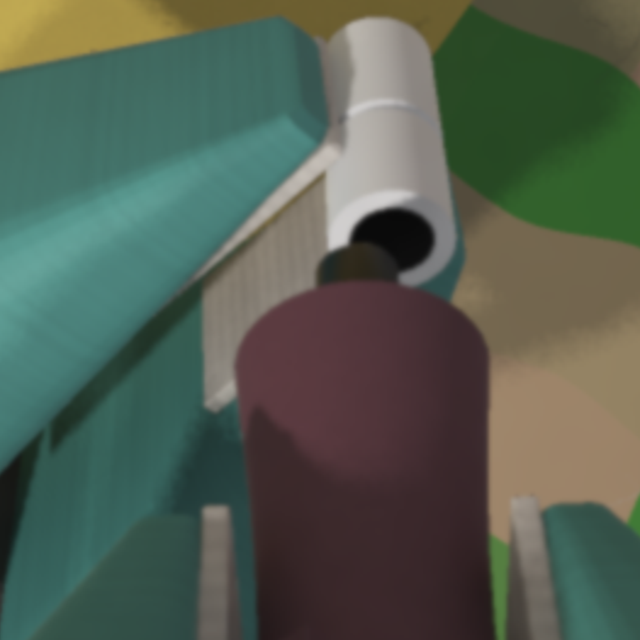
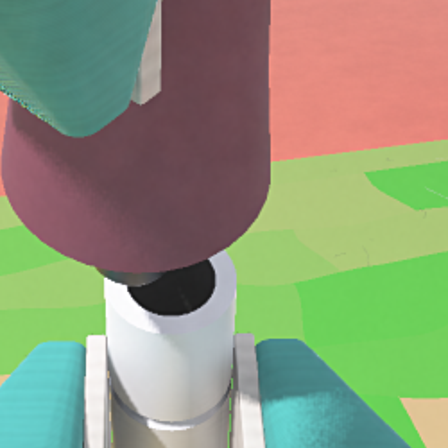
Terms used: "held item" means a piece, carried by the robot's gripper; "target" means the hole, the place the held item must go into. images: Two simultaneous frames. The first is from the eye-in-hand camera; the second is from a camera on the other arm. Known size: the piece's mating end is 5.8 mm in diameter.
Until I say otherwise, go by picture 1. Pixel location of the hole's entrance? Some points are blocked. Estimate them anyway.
(391, 241)
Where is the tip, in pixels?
(356, 272)
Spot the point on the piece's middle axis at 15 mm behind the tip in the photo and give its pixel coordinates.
(366, 445)
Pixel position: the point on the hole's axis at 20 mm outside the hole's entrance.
(410, 451)
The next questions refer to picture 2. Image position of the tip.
(131, 250)
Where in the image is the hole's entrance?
(170, 278)
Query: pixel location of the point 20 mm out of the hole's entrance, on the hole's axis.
(171, 61)
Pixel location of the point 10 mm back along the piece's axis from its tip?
(136, 149)
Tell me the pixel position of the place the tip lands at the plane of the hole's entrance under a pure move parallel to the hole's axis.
(132, 293)
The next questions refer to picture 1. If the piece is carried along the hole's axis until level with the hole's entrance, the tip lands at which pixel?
(354, 230)
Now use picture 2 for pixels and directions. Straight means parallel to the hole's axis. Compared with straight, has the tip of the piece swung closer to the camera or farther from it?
farther
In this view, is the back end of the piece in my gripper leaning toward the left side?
No
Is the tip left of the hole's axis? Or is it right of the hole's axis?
left
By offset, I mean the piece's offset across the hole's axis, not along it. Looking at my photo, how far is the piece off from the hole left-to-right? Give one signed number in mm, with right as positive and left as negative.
-2.6 mm
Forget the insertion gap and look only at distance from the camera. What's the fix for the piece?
Move it away from the camera.
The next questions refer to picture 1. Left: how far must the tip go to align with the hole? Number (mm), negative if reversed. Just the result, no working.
-2.6
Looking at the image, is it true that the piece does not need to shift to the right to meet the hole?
No
